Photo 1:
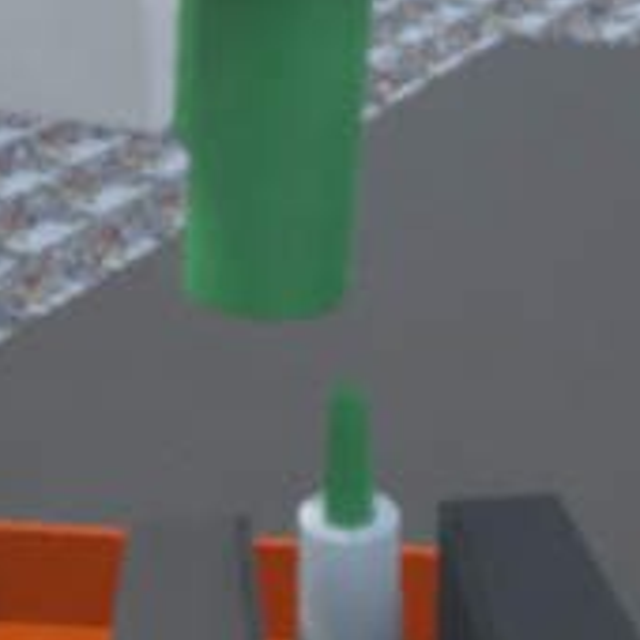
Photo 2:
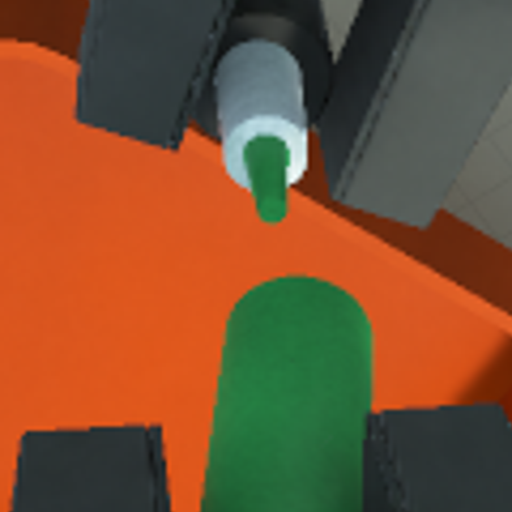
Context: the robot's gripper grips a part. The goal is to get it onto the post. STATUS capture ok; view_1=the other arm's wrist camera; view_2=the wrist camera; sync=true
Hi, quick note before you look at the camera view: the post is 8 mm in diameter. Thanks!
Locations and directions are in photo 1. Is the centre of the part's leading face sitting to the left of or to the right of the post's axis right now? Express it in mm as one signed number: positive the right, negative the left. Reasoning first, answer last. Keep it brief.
Leading end at (265, 289), post at (347, 391)
Gap along the axis ≈ 4.4 mm
Pushed straight on, it lands at (266, 344)
Its miss has a component of 80.1 px to the left
Scale that way ≈ 13.89 px/mm
Offset = 80.1 / 13.89 = 5.8 mm
Answer: -5.8
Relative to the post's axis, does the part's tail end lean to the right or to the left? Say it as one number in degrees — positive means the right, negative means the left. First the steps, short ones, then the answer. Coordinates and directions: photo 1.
Leading end at (265, 289)
10 mm back along its center line: (274, 157)
If it were straight, that would be at (260, 160)
The difference has a component of 13.1 px to the right
At about 14.26 px/mm, that's 13.1 / 14.26 = 0.9 mm
Its tail end leans asin(0.9 / 10) = 5° that way, so its leading end points to the left
Answer: +5
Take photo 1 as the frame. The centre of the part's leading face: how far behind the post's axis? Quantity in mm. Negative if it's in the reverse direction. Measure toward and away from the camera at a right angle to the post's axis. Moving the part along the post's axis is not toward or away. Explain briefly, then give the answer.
Photo 1: leading end at (265, 289), post at (347, 391)
Photo 2: leading end at (298, 337), post at (272, 210)
Let g be the gap along the axis, d the offset away from photo 1's camera, and s the offset to the right in photo 1
s ≈ -5.8 mm
In photo 1 it looks 7.5 mm out along the axis: 0.88 g + 0.48 d + 0.01 s = 7.5
In photo 2 it looks 1.0 mm across the axis (right is positive): -0.52 d - 0.85 s = 1.0
Solving: g = 4.5 mm, d = 7.6 mm
Answer: +7.6
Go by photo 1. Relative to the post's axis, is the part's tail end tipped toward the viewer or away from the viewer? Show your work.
If it were straight, the part would be seen about 65° from end-on
It's seen about 68° from end-on
Its tail end leans 68 - 65 = 3° away from the viewer, so its leading end points toward the viewer
Answer: Away
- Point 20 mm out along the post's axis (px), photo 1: (346, 119)
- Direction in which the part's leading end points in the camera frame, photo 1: [-0.05, 0.90, 0.44]
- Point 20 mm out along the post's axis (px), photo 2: (287, 340)
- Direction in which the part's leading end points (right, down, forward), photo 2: [0.10, -0.51, 0.85]
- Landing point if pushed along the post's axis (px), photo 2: (295, 309)
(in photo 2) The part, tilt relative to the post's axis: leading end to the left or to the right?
Right
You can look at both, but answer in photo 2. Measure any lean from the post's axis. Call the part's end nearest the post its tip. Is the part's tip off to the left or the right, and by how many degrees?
The right, 6°
